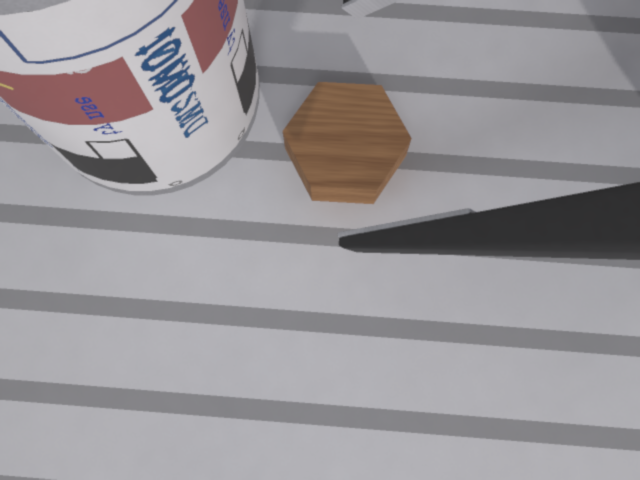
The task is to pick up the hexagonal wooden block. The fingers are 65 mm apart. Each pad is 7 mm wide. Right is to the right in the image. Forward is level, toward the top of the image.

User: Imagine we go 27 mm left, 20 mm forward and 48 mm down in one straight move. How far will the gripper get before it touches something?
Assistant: About 46 mm
